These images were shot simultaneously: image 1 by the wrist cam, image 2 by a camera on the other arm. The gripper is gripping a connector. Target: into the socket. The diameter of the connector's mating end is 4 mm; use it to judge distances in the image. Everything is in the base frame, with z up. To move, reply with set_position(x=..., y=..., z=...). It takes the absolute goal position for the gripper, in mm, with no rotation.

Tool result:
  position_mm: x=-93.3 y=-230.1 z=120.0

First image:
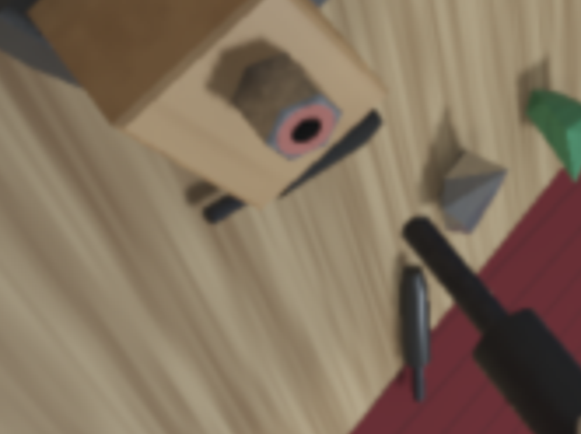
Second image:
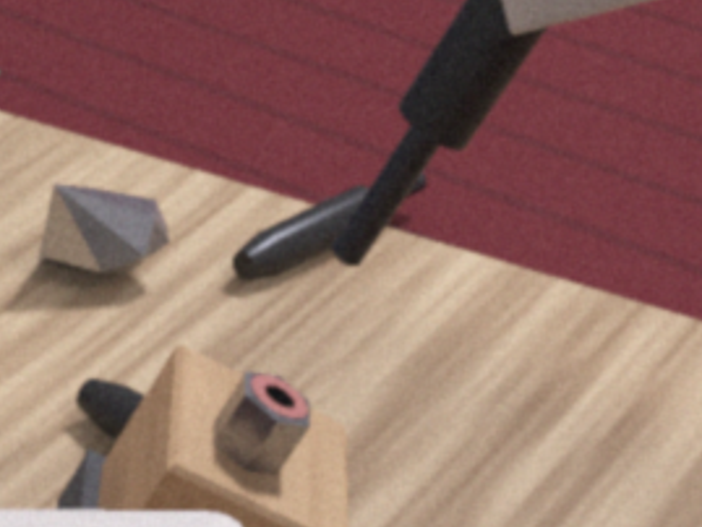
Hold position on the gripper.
set_position(x=-93.3, y=-230.1, z=120.0)
